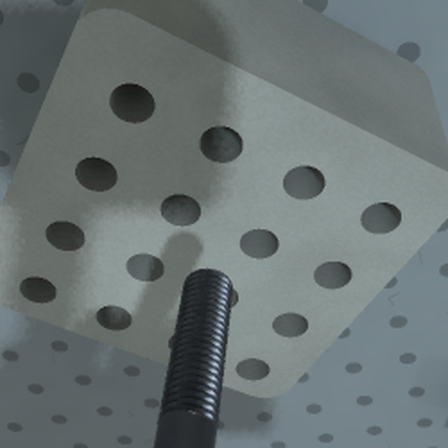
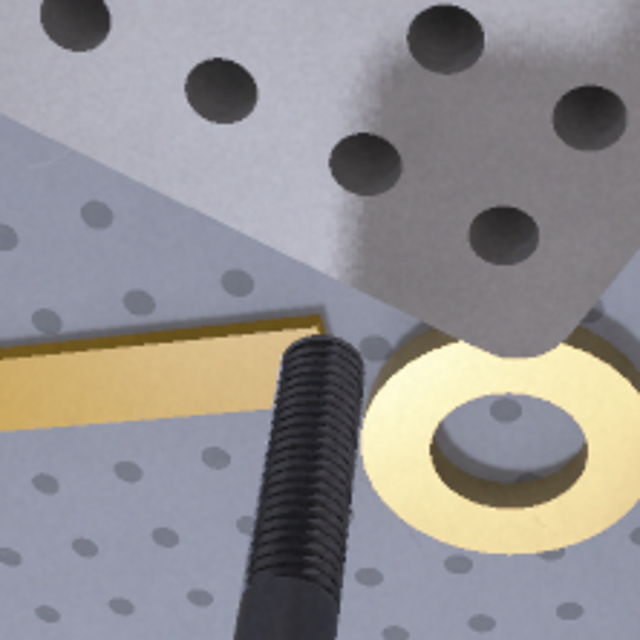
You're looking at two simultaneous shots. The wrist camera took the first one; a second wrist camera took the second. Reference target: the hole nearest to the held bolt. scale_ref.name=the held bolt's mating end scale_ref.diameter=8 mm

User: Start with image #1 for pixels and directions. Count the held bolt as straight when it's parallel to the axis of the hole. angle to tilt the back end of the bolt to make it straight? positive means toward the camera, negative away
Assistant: -3°
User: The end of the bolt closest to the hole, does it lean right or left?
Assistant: It leans right.
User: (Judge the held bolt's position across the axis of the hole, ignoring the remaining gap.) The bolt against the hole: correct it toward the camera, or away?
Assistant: toward the camera
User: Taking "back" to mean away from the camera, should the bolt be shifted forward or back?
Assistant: forward
